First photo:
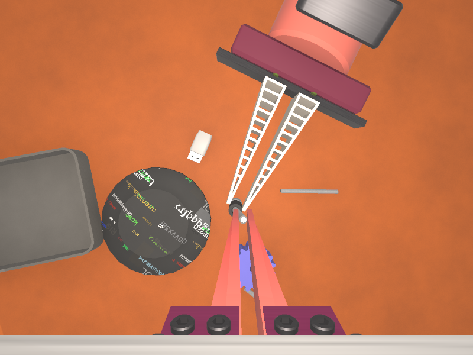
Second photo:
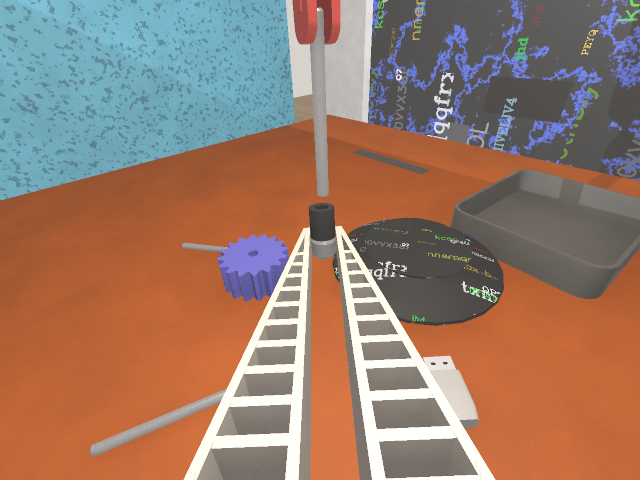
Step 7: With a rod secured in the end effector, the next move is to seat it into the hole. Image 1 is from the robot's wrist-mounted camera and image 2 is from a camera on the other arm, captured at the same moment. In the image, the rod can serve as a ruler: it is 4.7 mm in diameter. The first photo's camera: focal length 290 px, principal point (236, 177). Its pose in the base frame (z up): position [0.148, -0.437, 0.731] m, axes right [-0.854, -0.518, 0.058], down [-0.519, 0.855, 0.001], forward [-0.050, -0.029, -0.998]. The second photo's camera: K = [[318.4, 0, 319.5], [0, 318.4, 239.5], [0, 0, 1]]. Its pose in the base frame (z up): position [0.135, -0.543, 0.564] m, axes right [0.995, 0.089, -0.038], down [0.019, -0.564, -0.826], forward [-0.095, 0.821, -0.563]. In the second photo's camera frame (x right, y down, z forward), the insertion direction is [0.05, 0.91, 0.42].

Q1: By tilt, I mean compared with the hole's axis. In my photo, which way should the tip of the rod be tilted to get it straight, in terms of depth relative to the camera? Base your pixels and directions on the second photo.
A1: Toward the camera
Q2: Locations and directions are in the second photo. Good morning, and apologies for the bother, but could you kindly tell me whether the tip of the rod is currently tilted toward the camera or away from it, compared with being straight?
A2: Away
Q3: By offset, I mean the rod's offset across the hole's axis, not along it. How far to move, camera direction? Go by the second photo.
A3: 2.0 mm away from the camera.
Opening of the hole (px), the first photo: (235, 210)
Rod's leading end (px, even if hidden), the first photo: (235, 209)
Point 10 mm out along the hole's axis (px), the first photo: (235, 214)
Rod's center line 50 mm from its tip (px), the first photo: (241, 217)
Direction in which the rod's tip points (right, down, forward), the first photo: [-0.07, 0.03, 1.00]
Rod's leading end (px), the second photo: (323, 195)
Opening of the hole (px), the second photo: (321, 206)
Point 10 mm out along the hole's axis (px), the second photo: (320, 184)
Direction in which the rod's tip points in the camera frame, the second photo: [0.04, 0.81, 0.59]
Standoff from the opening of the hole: 5.7 mm
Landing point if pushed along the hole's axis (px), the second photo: (323, 208)
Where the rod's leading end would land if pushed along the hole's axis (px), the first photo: (235, 208)
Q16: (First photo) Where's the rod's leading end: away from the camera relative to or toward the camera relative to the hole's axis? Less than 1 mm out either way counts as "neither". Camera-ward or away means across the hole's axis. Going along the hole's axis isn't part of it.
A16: Toward
